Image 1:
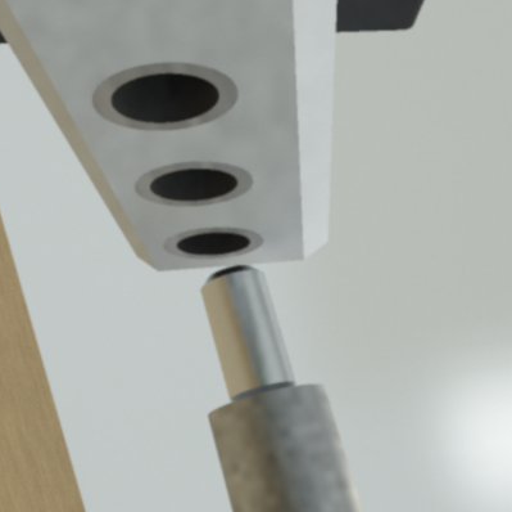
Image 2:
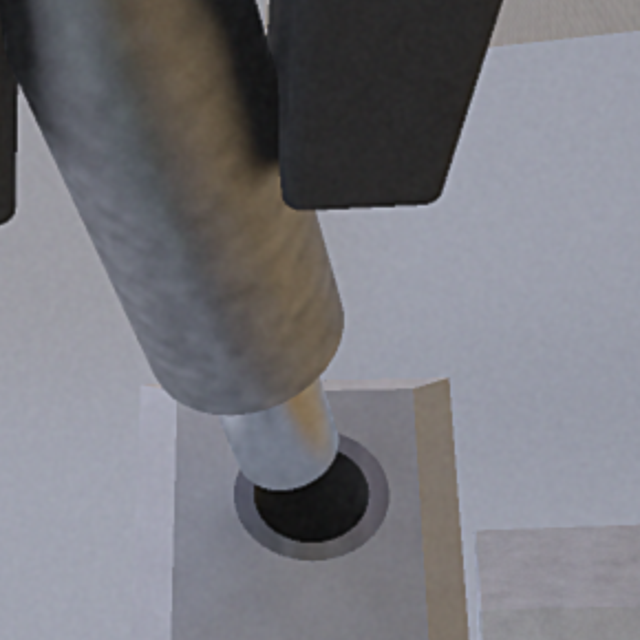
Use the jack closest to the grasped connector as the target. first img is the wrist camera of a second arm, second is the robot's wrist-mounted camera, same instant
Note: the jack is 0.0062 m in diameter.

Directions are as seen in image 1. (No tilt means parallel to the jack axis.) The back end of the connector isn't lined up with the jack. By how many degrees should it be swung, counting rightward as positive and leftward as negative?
-12°
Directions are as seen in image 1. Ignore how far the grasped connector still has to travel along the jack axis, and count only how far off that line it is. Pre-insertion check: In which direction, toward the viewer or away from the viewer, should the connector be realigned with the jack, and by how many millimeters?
Toward the viewer, 1.0 mm
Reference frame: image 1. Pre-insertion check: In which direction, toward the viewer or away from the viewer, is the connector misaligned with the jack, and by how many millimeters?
Away from the viewer, 1.0 mm
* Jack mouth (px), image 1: (213, 243)
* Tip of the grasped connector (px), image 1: (229, 273)
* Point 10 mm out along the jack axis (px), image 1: (220, 361)
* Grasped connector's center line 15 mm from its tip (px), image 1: (279, 451)
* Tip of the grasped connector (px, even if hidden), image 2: (289, 453)
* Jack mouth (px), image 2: (311, 493)
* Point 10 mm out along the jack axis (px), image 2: (314, 388)
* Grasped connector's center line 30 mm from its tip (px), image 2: (136, 41)
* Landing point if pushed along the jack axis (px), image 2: (289, 477)
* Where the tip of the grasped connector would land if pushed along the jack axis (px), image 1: (228, 246)
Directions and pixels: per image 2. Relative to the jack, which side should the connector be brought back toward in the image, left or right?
Right
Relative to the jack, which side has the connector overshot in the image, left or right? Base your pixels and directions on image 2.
Left
